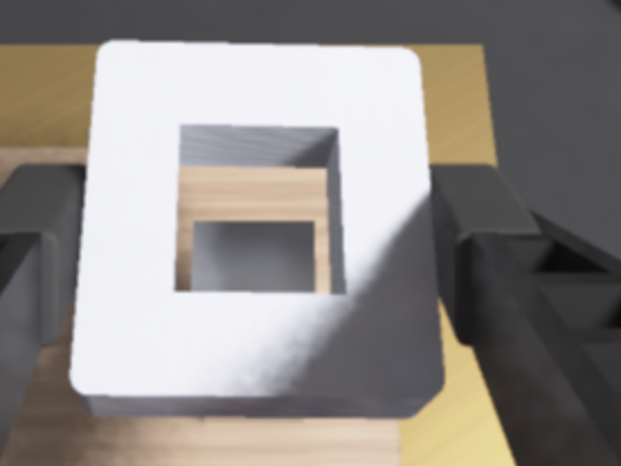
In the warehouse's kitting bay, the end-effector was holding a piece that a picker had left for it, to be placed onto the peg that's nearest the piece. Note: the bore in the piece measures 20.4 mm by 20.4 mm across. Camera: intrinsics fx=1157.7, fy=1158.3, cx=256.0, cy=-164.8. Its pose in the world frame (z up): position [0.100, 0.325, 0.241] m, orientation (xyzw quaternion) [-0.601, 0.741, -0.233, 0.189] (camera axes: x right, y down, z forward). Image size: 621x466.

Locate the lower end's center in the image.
(252, 242)
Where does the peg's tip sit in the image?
(253, 284)
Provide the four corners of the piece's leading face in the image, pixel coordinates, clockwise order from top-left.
(104, 89), (398, 95), (422, 420), (79, 416)
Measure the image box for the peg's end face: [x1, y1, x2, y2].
[189, 221, 318, 351]
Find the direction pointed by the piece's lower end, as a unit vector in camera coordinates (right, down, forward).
[-0.06, 0.57, 0.82]
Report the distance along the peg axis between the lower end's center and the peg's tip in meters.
Can't tell exactly when looking along the axis: roughly 0.0060 to 0.0250 m. A look from the side would help.
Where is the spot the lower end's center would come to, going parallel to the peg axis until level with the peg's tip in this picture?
(252, 283)
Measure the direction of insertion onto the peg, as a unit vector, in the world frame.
[0.00, 0.00, -1.00]
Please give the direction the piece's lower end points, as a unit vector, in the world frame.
[0.02, 0.06, -1.00]
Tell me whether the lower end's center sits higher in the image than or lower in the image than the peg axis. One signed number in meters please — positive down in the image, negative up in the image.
-0.0001
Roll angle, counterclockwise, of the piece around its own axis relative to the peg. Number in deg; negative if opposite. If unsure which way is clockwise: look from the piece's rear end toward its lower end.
0
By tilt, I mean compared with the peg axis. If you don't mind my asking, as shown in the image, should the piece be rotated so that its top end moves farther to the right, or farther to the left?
Its top end should move 3° farther to the left.
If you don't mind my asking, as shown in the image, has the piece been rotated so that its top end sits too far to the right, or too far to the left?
Its top end sits 3° too far to the right.
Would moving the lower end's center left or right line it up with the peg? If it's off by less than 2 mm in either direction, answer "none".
none
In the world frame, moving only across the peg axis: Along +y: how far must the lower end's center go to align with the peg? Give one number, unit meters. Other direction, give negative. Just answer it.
-0.0001
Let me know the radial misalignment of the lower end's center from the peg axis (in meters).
0.0002
